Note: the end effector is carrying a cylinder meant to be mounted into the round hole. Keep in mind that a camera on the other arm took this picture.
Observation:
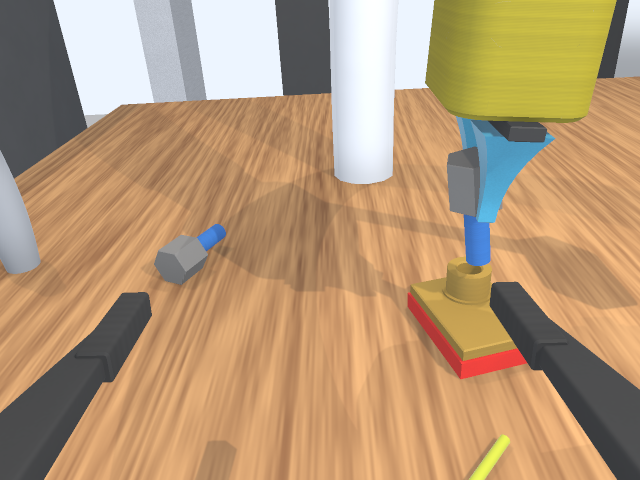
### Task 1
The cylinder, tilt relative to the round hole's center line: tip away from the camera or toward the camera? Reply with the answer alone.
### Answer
Away
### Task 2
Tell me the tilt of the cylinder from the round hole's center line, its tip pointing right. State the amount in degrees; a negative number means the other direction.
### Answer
6
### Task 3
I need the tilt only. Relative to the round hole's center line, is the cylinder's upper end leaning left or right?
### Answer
Left
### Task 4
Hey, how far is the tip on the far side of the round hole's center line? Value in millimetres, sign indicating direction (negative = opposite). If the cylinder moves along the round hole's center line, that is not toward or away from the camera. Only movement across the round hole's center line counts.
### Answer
-14
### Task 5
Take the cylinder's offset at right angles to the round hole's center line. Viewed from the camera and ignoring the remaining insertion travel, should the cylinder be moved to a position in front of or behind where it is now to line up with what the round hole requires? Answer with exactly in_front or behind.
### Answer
behind
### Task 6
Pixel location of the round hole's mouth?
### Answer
(469, 267)
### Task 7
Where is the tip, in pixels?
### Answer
(478, 259)
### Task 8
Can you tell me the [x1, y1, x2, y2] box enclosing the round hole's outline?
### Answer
[457, 261, 481, 273]
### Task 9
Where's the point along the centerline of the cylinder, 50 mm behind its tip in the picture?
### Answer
(474, 174)
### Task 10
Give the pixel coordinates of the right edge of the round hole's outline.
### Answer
(481, 268)
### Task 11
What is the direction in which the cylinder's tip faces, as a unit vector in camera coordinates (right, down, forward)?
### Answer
[0.18, 0.86, 0.48]
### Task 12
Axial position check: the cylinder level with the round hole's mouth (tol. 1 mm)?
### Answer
No
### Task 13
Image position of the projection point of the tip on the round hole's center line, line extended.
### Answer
(471, 246)
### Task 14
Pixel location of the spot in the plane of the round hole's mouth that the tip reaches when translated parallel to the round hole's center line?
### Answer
(476, 280)
